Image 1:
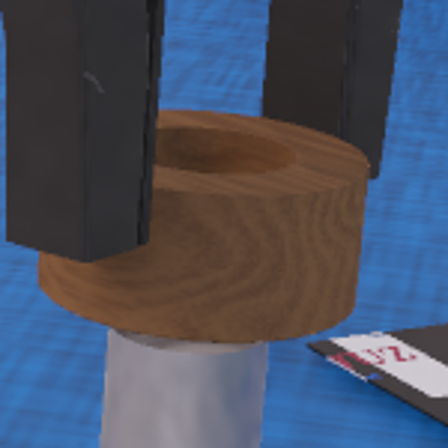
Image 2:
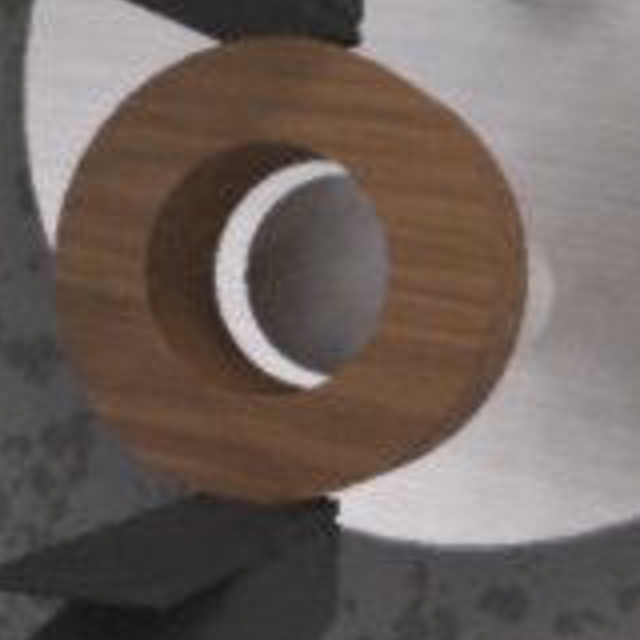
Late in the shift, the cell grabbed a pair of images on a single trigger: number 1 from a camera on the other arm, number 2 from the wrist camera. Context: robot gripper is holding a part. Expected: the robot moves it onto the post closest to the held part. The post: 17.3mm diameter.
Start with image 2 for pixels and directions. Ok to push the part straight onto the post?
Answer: Yes. It's lined up and straight, so slide it straight on.
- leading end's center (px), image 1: (195, 289)
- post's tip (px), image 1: (189, 326)
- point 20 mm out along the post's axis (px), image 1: (203, 145)
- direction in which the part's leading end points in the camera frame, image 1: [-0.08, 0.97, 0.21]
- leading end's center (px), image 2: (323, 274)
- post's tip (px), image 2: (341, 275)
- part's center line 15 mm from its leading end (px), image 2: (265, 268)
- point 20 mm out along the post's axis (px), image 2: (267, 266)
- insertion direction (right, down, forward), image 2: [0.21, -0.05, 0.98]
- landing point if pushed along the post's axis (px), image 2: (336, 276)
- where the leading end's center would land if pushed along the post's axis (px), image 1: (192, 326)
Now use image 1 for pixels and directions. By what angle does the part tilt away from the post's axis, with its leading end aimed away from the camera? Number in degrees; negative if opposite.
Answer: 0
